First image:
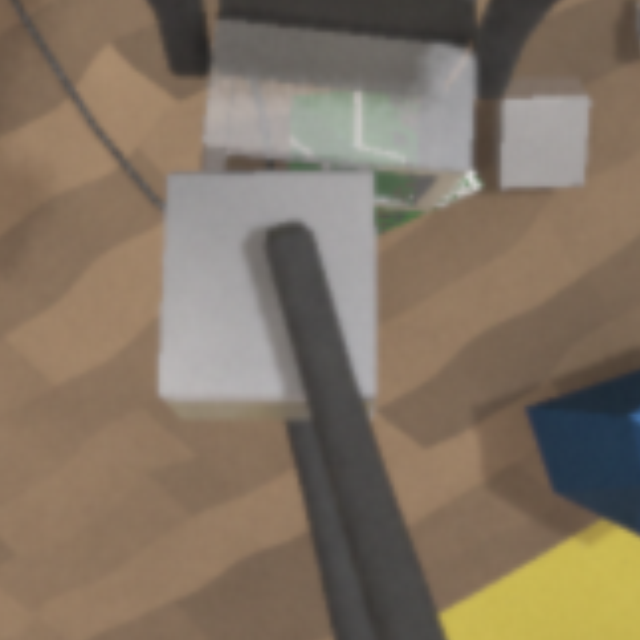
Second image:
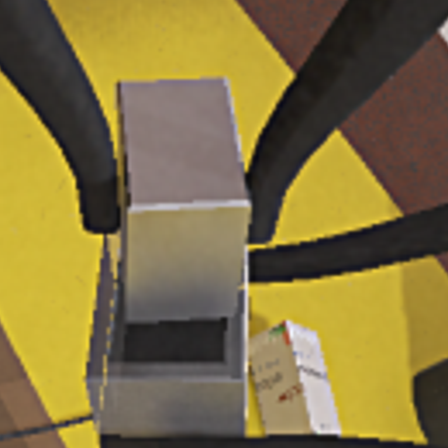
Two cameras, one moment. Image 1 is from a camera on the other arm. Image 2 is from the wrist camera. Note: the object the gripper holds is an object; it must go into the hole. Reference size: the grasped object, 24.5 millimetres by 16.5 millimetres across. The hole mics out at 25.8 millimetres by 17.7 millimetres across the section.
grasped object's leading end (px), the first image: (274, 191)
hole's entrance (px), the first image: (325, 181)
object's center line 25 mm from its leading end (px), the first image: (271, 389)
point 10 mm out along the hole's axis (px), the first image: (319, 260)
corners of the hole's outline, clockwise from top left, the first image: (226, 153), (440, 176), (413, 206), (221, 186)
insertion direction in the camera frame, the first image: [0.11, -0.94, 0.32]
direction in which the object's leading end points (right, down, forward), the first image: [0.03, -0.91, 0.42]
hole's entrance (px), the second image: (170, 296)
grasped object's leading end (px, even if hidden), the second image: (173, 257)
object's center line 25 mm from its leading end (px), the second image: (180, 150)
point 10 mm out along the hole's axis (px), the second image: (166, 253)
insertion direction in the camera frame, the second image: [0.11, 0.70, 0.71]
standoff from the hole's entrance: 1.9 mm
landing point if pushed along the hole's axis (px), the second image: (174, 265)
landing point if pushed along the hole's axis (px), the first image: (275, 176)

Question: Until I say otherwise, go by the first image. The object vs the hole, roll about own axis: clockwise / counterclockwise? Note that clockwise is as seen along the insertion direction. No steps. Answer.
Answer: counterclockwise

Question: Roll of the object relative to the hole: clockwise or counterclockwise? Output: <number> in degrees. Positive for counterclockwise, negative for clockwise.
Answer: +8

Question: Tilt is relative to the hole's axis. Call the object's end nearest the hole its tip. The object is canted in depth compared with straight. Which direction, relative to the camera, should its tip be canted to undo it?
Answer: Toward the camera

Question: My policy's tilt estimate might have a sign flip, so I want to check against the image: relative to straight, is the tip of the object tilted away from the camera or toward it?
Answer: The tip is tilted away from the camera.

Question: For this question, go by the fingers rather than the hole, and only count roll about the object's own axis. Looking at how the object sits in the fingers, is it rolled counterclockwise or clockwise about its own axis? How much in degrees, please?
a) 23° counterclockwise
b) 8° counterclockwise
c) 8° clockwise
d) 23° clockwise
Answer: b

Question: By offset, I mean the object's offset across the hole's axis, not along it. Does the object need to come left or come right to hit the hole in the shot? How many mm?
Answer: Right, 6.3 mm

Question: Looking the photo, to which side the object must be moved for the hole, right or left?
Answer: Right

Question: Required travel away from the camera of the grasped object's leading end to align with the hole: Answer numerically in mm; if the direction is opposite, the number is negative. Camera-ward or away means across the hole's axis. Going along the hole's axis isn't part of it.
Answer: +0.7

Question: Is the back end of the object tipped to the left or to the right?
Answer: right

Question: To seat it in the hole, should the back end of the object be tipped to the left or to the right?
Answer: left
